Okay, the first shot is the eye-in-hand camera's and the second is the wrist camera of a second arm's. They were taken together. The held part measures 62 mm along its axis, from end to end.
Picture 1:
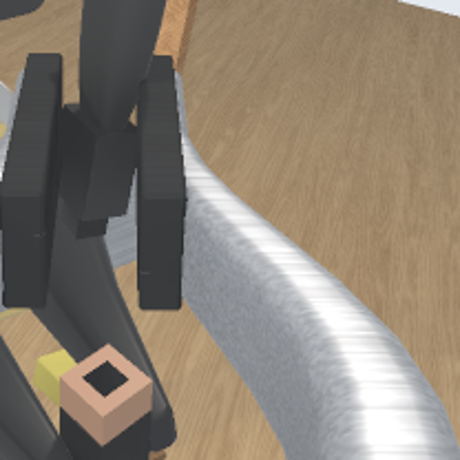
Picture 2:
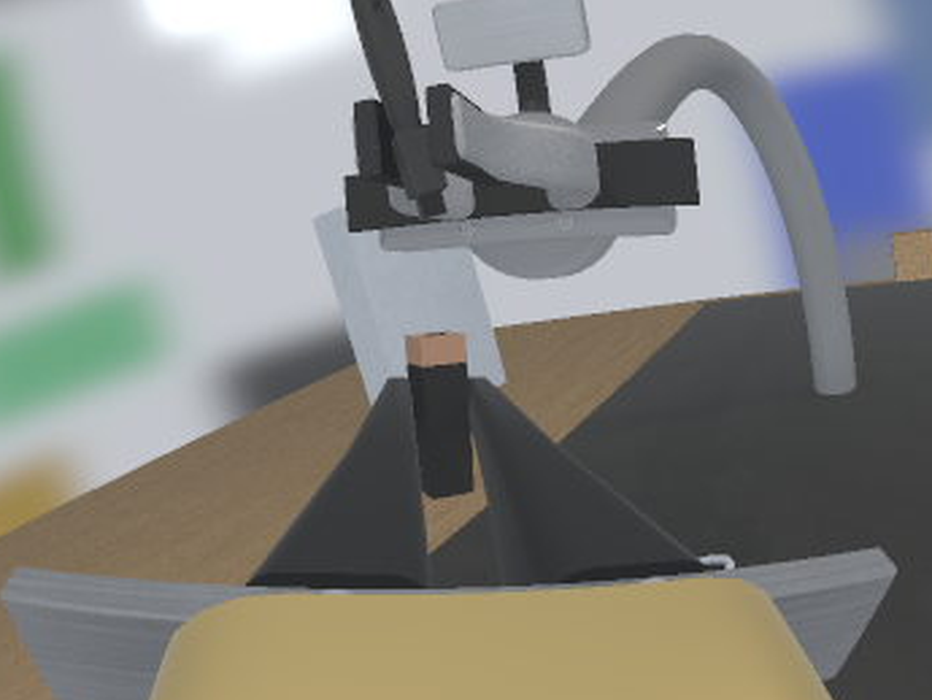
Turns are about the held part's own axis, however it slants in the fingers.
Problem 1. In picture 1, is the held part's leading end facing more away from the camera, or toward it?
Away
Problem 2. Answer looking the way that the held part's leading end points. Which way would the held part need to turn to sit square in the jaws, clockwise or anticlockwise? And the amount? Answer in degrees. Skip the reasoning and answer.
Clockwise, 30 degrees
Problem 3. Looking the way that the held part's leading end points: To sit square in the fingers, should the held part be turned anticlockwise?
No
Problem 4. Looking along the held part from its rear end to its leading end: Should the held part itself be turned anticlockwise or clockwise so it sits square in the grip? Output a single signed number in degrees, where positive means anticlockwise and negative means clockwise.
-30
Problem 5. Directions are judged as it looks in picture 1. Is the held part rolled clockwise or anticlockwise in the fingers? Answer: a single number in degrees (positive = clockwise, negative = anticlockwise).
-30
